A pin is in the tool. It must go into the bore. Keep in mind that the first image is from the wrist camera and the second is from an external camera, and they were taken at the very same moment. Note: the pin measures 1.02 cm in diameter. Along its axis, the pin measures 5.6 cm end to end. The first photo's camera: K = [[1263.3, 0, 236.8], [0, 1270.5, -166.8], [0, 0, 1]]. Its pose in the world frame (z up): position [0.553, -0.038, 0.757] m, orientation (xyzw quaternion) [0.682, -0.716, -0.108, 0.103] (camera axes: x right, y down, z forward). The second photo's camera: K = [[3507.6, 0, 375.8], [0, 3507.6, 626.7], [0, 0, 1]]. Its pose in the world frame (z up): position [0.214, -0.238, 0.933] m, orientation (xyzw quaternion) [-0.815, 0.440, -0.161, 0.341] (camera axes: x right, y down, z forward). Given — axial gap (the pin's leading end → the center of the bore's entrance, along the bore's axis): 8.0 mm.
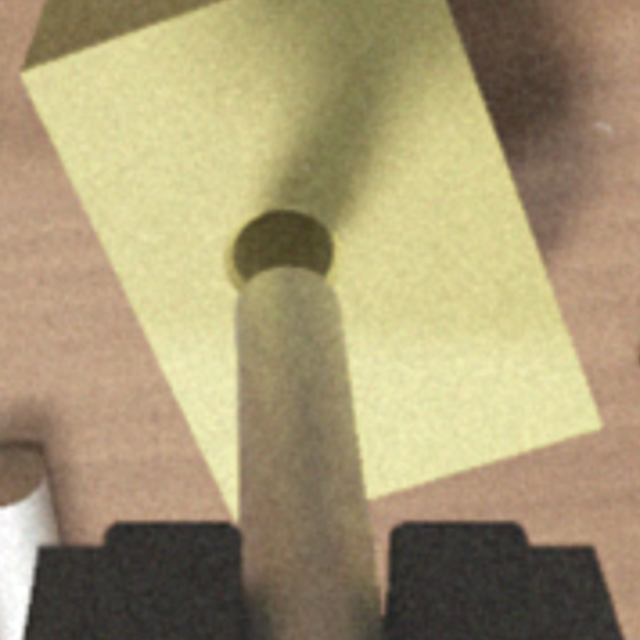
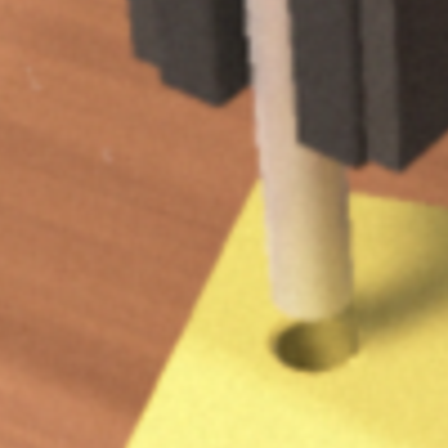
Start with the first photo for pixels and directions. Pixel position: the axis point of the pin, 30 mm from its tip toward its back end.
(309, 592)
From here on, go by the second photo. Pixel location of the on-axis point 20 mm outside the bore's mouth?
(307, 213)
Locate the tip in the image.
(312, 291)
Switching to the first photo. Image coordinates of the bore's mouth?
(283, 259)
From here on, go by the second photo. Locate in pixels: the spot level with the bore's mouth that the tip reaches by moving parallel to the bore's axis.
(316, 340)
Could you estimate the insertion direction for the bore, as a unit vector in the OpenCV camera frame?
[0.04, 0.70, 0.72]
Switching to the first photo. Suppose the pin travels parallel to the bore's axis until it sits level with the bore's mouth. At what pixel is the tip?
(284, 259)
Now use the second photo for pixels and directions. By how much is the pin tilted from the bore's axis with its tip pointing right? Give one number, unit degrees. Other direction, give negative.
0
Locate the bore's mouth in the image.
(316, 340)
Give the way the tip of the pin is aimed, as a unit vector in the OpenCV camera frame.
[0.04, 0.68, 0.74]
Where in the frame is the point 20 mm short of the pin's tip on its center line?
(303, 164)
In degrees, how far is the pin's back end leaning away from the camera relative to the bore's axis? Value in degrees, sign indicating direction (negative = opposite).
-2
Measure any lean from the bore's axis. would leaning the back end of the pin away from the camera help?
yes
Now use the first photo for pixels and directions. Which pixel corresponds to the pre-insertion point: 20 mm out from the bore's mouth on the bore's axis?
(291, 403)
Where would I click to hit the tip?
(287, 311)
